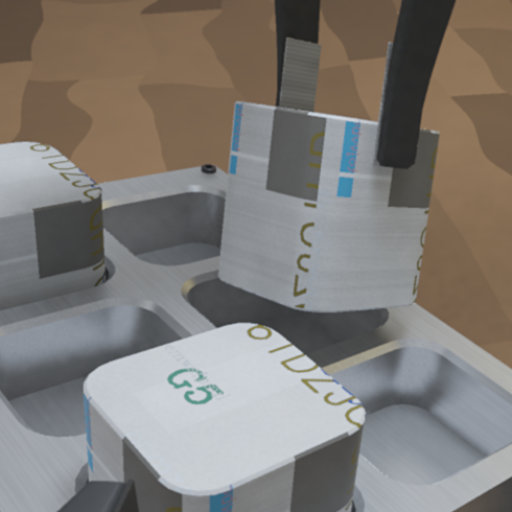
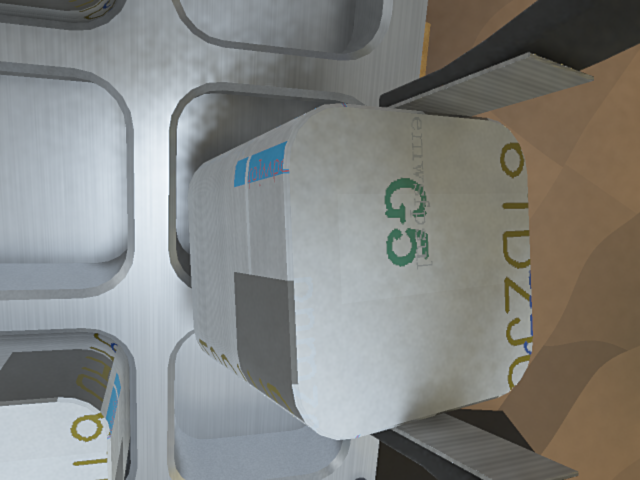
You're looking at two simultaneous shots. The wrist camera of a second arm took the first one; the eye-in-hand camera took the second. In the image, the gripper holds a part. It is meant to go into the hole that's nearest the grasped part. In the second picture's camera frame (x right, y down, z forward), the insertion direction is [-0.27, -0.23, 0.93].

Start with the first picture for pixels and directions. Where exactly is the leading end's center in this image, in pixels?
(317, 290)

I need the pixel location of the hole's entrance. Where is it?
(286, 301)

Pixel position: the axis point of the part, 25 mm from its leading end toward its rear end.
(327, 214)

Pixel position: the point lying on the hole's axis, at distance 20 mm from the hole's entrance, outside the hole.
(290, 249)

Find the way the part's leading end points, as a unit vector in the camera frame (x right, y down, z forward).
[-0.15, 0.97, 0.21]

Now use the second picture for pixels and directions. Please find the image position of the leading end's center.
(287, 255)

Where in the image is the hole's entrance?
(277, 195)

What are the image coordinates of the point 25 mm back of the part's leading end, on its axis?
(334, 258)

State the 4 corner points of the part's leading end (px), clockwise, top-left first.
(188, 157), (362, 163), (369, 336), (197, 365)

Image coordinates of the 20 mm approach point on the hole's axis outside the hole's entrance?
(292, 208)

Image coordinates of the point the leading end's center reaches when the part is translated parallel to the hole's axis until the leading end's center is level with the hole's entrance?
(279, 244)

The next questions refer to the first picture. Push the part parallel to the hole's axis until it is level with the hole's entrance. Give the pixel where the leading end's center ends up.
(314, 319)

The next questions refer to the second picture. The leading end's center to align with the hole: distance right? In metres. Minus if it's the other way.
0.000

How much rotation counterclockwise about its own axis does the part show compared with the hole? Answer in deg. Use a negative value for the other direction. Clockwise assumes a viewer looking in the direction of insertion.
1

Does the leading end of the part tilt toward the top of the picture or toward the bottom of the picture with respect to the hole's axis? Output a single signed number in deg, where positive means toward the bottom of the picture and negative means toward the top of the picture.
13

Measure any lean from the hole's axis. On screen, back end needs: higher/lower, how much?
Lower, 13°

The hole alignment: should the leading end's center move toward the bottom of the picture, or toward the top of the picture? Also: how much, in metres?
0.014 m up

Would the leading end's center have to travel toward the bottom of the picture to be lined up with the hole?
no

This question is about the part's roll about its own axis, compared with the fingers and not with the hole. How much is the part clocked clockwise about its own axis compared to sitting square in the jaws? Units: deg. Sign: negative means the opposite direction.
-7

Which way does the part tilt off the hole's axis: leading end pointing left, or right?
left

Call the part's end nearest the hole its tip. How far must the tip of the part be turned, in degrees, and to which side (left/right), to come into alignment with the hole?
14 degrees, right
